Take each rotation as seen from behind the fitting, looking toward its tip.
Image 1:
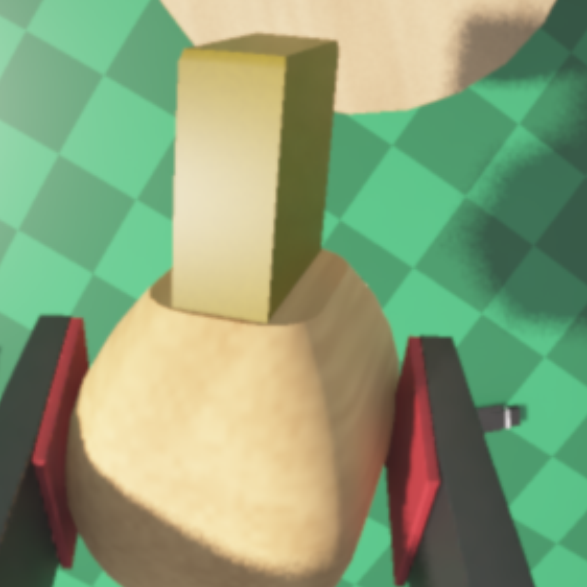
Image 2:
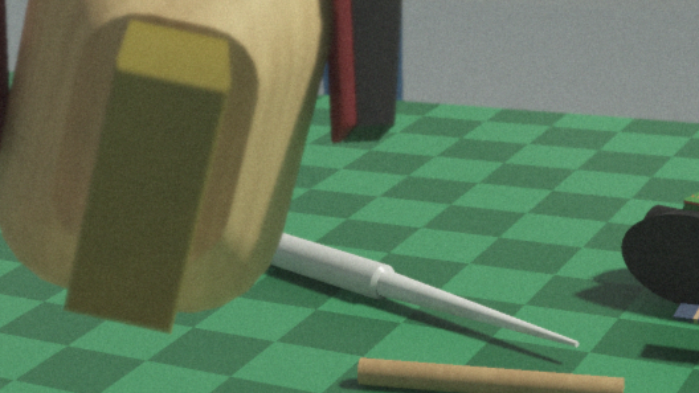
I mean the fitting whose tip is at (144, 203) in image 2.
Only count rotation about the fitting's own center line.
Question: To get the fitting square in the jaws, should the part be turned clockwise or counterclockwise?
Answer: Clockwise
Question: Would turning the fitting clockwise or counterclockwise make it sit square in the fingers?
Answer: Clockwise
